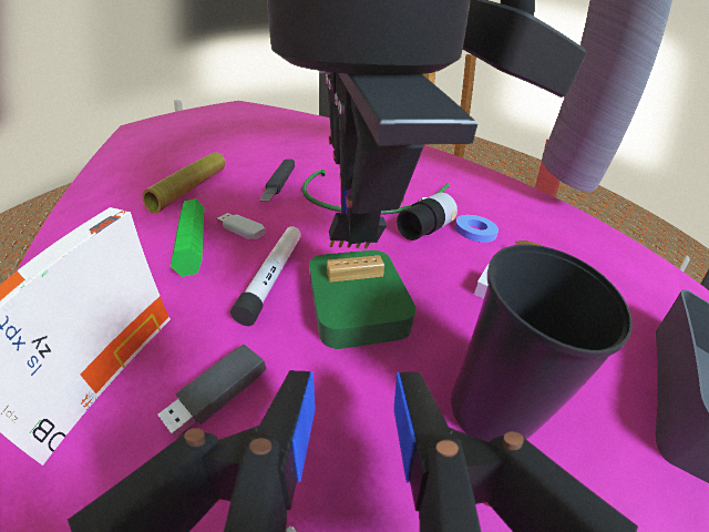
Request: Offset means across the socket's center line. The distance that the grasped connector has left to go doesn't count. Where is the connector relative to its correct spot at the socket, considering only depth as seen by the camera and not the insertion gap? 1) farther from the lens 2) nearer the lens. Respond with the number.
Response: 1
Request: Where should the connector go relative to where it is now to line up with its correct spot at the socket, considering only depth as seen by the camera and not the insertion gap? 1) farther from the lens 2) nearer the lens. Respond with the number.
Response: 2
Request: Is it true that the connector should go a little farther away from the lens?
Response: No
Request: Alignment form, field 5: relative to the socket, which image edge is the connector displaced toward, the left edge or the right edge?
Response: Left edge
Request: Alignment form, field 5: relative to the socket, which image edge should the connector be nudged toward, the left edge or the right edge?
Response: Right edge
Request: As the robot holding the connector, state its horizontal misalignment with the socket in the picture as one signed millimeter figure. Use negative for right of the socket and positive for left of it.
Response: +4.1 mm
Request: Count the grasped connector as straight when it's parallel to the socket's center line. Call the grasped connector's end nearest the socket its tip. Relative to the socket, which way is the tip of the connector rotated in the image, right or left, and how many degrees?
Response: Left, 16 degrees
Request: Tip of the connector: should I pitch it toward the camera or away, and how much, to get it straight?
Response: Toward, 18°
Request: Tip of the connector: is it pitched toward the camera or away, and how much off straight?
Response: Away, 18°
